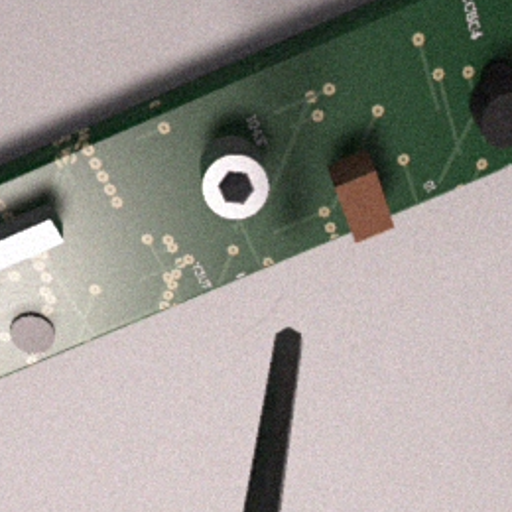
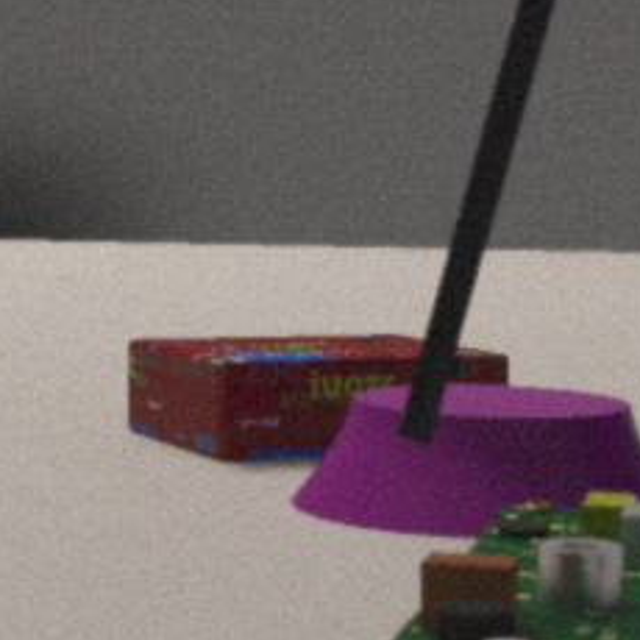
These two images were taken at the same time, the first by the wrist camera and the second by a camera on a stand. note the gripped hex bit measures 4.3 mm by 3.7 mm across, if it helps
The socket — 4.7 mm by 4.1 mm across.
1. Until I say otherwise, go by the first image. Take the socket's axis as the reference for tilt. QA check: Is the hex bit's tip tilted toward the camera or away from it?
The tip is tilted 12° away from the camera.
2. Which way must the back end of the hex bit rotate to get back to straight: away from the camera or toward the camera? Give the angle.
Away from the camera, 12°
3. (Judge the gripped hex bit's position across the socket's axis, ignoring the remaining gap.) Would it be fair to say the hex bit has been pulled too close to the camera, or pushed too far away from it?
pushed
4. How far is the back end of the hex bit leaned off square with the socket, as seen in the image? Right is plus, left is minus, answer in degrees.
-9°
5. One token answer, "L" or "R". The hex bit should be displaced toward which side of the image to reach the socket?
L
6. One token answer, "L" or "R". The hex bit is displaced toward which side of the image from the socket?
R
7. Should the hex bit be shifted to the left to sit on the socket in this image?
Yes
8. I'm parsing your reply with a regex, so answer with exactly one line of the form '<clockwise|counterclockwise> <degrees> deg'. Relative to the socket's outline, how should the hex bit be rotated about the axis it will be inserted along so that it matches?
counterclockwise 19 deg
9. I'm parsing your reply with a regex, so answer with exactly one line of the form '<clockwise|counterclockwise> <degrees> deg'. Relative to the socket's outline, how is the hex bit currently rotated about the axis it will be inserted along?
clockwise 19 deg
